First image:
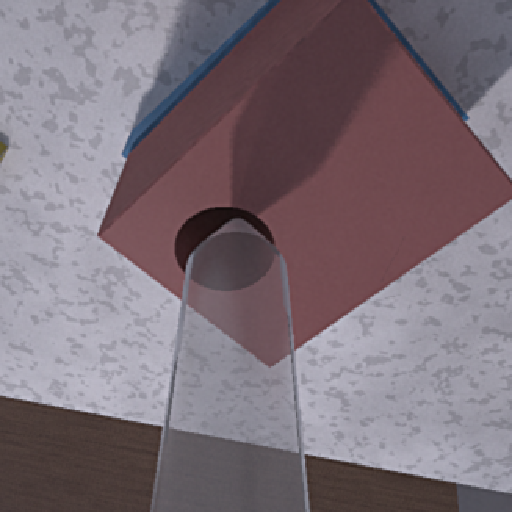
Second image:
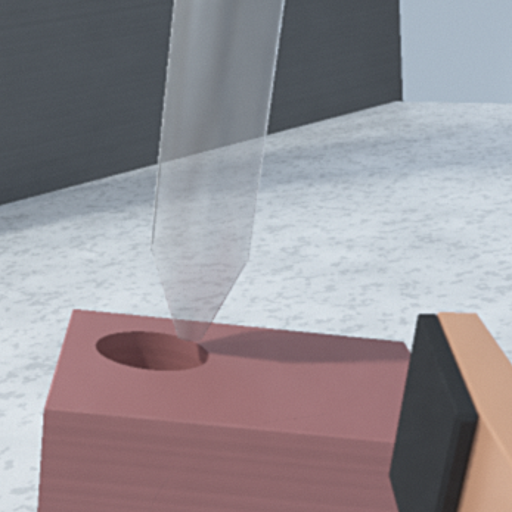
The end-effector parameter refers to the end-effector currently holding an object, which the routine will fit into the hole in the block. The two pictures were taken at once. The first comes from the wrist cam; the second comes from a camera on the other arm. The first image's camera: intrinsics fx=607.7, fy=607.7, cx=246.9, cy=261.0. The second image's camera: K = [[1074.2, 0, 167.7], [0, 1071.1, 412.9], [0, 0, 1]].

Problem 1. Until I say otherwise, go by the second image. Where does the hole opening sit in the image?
(152,350)
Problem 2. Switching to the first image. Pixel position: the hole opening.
(225,250)
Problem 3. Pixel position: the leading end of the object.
(237,228)
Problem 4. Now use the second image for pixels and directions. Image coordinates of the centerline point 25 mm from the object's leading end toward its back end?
(201,235)
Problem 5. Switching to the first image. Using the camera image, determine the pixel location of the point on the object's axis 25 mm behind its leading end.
(236,285)
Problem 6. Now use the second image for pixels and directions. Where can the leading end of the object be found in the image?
(189,337)
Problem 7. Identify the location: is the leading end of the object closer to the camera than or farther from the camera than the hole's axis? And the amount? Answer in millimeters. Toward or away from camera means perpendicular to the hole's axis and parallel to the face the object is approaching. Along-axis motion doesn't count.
4.1 mm farther
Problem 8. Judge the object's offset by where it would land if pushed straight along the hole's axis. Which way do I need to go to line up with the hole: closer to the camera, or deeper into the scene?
Closer to the camera.
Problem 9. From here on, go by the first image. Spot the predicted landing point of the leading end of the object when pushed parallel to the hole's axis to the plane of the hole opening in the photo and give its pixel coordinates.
(237,222)
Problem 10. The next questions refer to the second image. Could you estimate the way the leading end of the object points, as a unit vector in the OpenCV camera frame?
[-0.10, 0.92, 0.39]
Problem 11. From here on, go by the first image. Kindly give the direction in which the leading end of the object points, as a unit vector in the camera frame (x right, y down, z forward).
[0.00, -0.56, 0.83]
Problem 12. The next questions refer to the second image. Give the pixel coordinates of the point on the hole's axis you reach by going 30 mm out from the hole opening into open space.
(165,226)
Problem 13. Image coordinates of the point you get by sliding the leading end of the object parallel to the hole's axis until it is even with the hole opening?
(188,348)
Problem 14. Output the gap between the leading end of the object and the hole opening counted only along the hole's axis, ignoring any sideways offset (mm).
2.8
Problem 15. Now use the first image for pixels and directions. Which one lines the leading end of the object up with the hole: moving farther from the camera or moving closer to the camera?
Farther
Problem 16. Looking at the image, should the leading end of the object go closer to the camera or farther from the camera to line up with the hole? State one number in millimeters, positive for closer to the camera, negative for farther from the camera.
-8.9
